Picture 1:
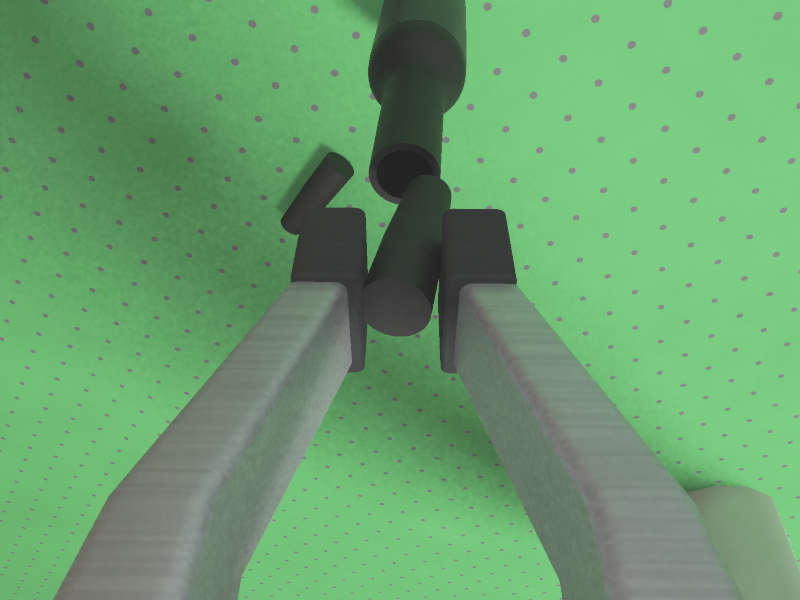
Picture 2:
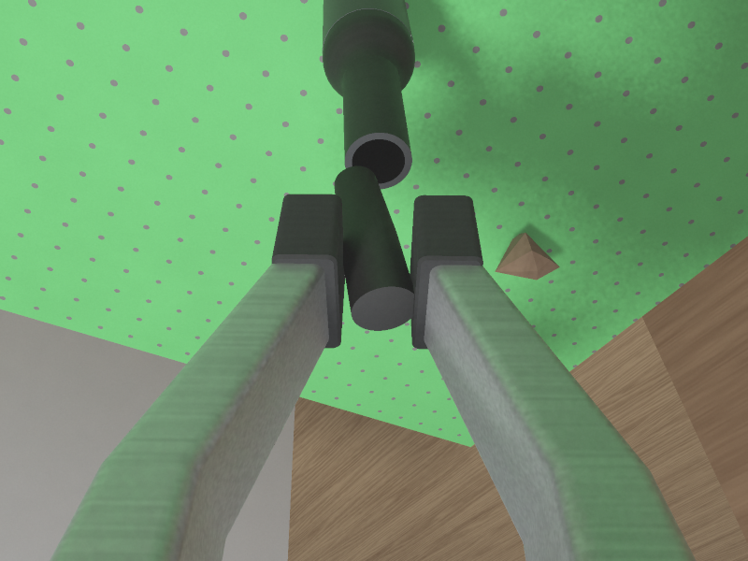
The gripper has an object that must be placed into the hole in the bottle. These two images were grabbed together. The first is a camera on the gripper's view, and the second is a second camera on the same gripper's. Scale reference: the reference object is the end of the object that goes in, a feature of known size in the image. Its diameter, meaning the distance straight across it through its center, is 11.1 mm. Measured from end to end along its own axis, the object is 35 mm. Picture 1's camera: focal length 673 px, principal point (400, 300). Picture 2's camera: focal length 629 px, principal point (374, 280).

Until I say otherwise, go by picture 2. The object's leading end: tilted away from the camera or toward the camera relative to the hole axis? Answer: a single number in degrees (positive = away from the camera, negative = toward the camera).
-3
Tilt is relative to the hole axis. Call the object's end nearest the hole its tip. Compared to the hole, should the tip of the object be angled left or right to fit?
Right.
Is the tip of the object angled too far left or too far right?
Too far left
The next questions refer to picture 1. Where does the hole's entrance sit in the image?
(404, 175)
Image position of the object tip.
(428, 195)
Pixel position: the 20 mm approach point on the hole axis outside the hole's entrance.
(397, 234)
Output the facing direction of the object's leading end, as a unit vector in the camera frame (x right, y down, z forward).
[0.19, -0.63, 0.75]
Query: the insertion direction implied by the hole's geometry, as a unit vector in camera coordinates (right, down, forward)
[0.07, -0.67, 0.74]
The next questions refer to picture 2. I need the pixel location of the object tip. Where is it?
(355, 183)
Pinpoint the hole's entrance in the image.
(378, 162)
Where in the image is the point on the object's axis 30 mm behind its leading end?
(380, 289)
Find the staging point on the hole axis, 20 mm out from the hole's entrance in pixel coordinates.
(383, 221)
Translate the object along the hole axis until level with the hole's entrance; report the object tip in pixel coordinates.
(354, 163)
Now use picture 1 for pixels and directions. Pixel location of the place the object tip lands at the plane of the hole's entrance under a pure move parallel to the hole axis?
(430, 175)
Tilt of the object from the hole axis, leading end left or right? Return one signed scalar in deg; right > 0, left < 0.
+7
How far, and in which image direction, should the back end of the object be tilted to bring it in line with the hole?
7° to the right
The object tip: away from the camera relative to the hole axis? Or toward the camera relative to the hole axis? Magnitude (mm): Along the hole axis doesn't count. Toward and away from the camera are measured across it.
toward, 1 mm
